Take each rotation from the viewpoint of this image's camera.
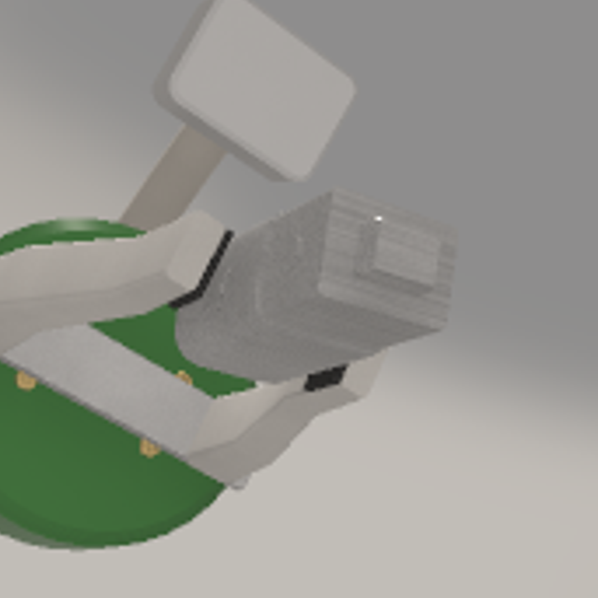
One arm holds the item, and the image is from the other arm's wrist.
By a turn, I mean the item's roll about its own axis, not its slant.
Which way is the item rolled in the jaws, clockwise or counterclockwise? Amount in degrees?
counterclockwise, 17 deg
